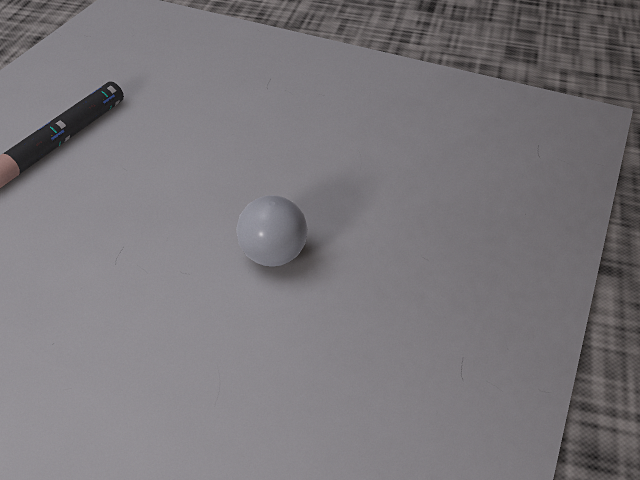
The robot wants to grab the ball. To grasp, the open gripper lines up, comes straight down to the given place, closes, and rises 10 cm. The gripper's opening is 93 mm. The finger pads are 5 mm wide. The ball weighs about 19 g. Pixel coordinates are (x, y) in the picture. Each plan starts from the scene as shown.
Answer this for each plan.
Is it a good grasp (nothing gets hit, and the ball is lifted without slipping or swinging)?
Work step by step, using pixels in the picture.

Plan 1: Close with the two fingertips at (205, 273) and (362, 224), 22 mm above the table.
Way in: clear.
The fingers overlap it by 9 mm from their tips.
They only catch its edge, so the first finger pushes it aside.
Answer: No

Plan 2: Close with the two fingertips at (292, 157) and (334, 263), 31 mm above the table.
Way in: clear.
Between the pads: nothing. They close 5 mm to the side of it.
Answer: No
